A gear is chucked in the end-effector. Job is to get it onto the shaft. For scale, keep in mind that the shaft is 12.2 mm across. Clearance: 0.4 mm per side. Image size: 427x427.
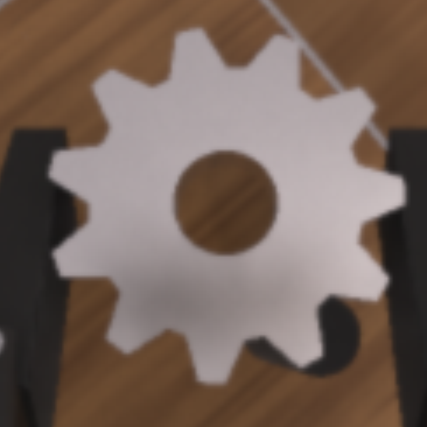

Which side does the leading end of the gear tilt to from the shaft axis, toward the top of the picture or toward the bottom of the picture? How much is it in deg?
1 degree down
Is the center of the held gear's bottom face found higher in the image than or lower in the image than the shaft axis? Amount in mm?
17 mm higher
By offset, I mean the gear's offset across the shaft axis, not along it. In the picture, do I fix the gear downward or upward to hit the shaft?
Fix it downward in the picture.
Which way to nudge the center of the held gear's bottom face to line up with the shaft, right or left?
right
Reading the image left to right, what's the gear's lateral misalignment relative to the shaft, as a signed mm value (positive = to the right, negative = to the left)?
-16 mm
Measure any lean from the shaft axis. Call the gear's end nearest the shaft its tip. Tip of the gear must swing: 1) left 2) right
1
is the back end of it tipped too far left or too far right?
left
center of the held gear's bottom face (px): (225, 213)
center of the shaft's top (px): (321, 336)
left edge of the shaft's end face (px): (281, 336)
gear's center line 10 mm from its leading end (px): (225, 207)
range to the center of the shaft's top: 17.1 cm
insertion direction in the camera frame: [-0.17, 0.07, 0.98]
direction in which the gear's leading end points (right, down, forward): [0.00, 0.08, 1.00]
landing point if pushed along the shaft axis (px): (214, 217)
